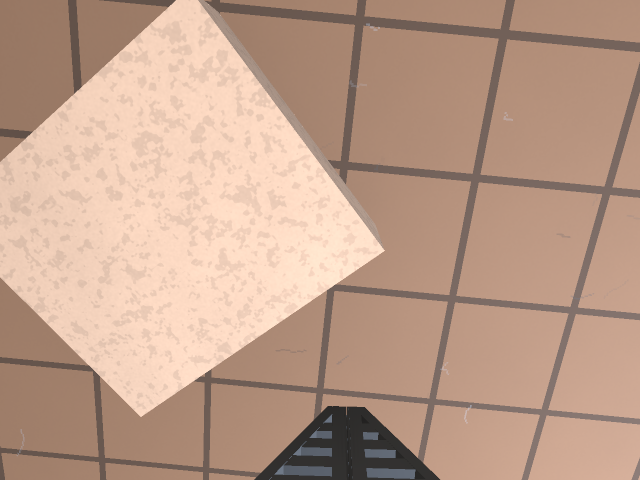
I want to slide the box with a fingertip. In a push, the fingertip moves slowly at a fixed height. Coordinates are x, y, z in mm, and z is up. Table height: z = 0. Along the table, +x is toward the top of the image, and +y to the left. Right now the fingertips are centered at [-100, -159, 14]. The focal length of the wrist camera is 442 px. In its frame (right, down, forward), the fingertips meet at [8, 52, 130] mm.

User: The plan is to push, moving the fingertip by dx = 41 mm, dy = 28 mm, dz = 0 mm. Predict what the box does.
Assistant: It slides along with almost no turn.
